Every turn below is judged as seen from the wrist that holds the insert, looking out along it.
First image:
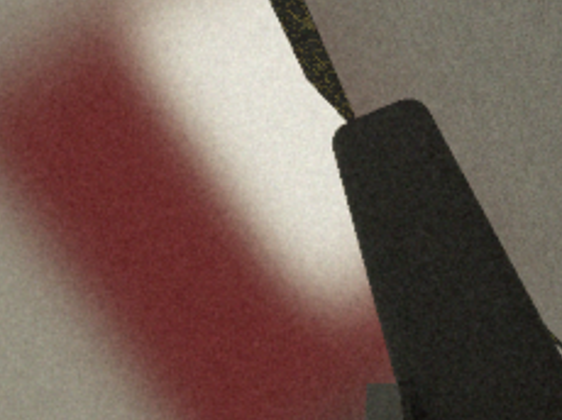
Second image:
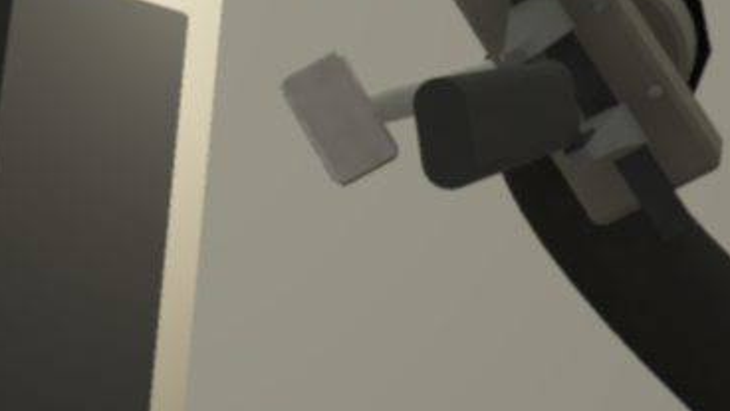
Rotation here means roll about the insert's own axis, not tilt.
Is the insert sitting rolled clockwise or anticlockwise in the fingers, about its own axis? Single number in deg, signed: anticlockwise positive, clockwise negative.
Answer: 22
